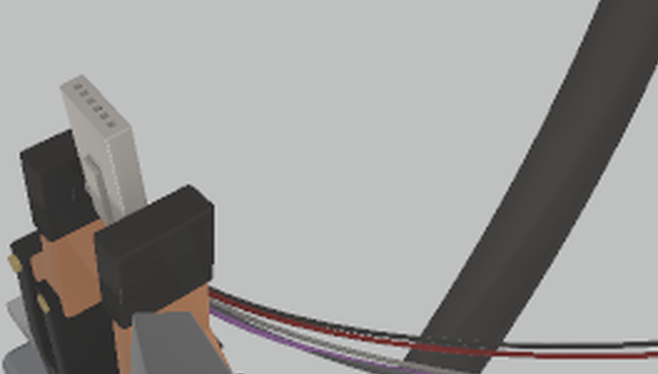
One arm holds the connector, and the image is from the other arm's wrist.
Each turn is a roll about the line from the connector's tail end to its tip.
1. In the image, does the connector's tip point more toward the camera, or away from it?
toward
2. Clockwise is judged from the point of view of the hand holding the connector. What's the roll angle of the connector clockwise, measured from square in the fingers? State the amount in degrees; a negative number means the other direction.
-4.4
